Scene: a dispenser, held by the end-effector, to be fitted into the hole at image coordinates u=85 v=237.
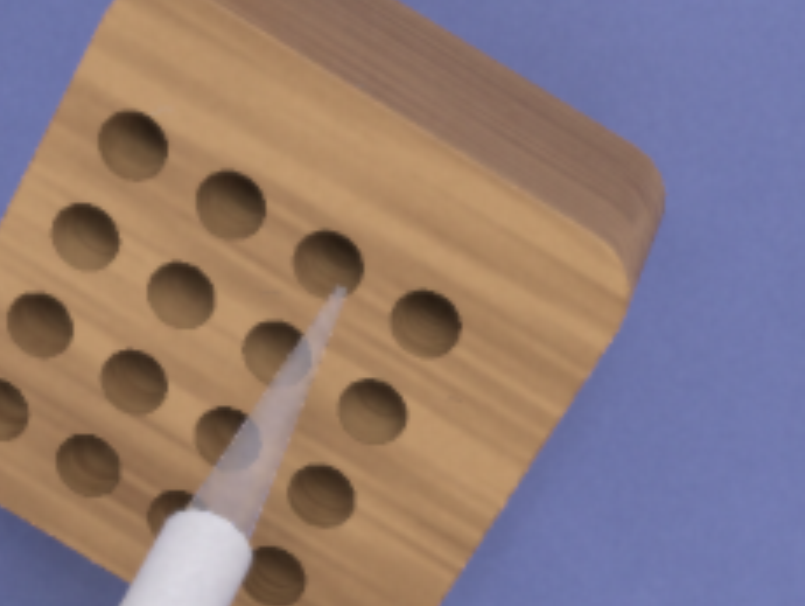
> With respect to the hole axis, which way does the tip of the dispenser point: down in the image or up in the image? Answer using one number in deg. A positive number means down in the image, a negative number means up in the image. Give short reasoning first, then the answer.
Tip at x=341, y=291
30 mm back along its center line: x=226, y=507
If it were straight, that would be at x=248, y=410
The difference has a component of 108.2 px down in the image
At about 11.15 px/mm, that's 108.2 / 11.15 = 9.7 mm
Its back end leans asin(9.7 / 30) = 19° that way, so its tip points up in the image
=> -19
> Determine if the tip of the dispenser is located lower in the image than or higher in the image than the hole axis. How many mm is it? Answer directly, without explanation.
higher, 3.2 mm
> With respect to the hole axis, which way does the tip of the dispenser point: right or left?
right
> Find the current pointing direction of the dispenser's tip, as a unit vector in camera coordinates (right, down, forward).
[0.26, -0.61, 0.75]
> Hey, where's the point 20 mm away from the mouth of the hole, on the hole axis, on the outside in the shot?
x=11, y=298
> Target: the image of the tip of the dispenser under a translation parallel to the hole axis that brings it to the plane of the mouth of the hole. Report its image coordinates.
x=391, y=226
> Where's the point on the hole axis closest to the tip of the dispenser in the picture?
x=7, y=301
